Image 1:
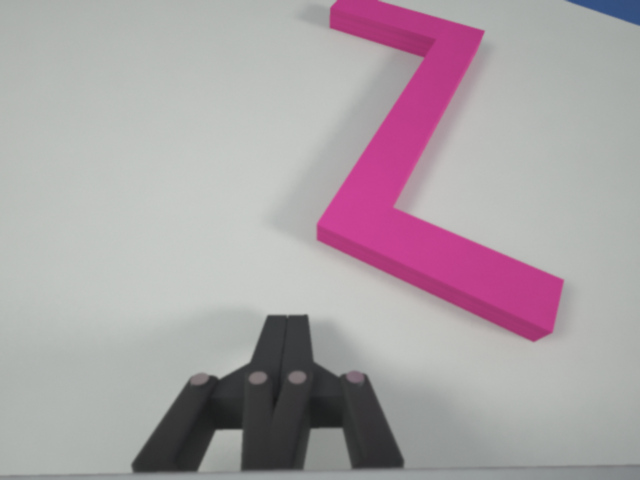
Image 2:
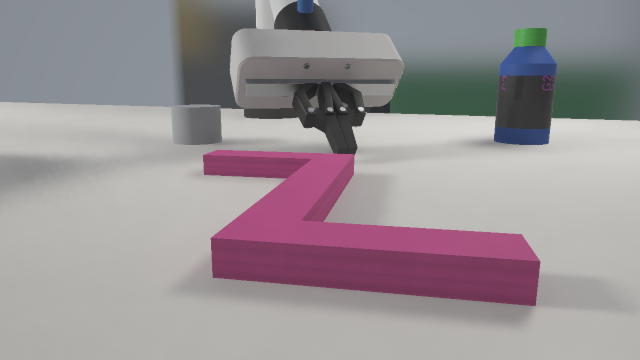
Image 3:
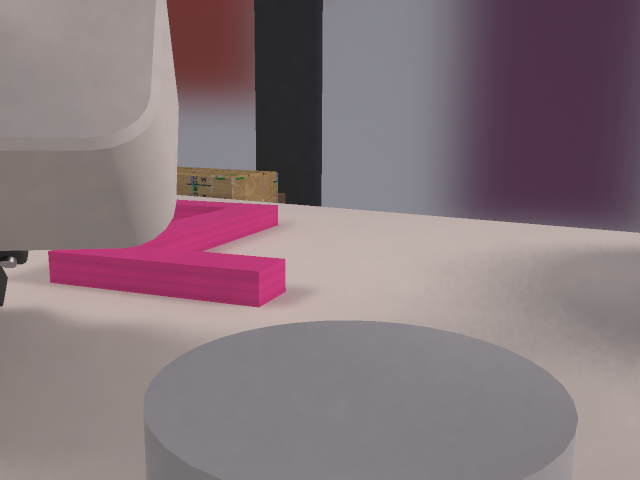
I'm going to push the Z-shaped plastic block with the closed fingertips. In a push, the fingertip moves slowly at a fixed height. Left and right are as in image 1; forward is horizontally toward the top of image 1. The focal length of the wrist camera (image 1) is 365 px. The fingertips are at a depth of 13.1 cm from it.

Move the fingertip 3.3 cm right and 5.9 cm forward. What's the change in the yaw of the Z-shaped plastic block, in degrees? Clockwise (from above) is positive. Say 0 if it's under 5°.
0
